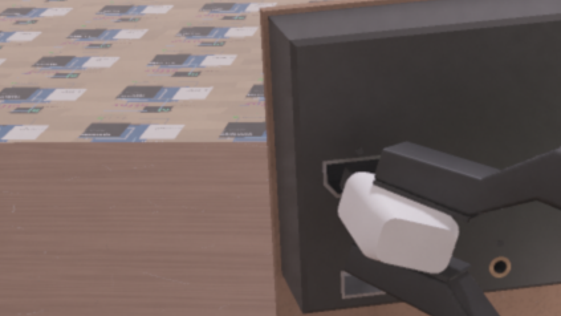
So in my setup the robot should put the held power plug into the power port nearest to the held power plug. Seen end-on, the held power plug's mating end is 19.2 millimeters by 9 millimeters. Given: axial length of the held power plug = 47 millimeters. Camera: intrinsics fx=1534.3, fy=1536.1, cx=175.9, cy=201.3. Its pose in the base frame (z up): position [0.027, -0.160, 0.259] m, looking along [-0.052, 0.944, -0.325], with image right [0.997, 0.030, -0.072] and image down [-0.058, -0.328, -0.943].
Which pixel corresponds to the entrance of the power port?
(360, 176)
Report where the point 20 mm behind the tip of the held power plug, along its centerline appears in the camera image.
(390, 212)
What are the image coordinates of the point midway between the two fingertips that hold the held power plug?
(375, 206)
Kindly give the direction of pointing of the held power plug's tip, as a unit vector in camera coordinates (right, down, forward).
[-0.11, -0.31, 0.94]
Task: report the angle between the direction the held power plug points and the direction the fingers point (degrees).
55
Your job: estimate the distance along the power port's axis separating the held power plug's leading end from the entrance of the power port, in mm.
15.1
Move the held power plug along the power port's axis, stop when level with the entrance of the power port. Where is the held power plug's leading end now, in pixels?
(360, 173)
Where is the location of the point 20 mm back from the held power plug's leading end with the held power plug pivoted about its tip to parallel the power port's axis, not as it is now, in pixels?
(391, 212)
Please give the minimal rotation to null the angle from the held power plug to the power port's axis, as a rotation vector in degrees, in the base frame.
[0, 0, 1]
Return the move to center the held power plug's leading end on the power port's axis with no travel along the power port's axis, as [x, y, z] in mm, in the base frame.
[0.0, 0.0, -1.0]
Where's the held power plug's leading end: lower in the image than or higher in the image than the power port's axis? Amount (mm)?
1.0 mm higher
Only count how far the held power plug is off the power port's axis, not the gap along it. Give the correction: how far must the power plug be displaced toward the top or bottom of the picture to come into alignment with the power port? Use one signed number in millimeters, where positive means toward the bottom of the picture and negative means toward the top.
+1.0 mm
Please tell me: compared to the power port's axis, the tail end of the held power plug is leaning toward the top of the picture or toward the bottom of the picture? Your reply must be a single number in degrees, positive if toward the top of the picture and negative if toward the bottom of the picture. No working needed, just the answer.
0
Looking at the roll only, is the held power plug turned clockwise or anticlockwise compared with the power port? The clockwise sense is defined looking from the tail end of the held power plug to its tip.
clockwise
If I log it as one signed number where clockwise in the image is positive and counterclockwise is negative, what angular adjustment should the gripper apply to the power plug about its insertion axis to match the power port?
-19°
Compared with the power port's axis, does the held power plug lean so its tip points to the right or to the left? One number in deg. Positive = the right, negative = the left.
1
